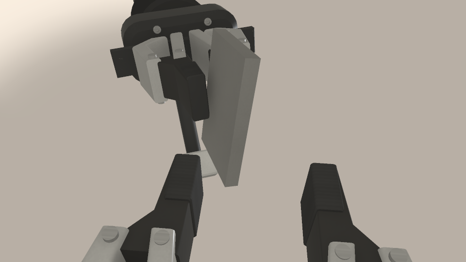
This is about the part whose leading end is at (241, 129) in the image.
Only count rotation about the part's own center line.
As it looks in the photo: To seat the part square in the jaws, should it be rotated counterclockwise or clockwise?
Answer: Counterclockwise
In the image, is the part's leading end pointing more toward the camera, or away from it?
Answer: Toward
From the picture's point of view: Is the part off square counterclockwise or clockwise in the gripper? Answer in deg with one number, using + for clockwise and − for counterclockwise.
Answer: 12
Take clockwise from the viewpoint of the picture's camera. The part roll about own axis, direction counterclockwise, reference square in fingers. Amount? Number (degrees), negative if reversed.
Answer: -12
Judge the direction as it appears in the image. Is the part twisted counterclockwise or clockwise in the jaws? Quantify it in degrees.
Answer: Clockwise, 12 deg
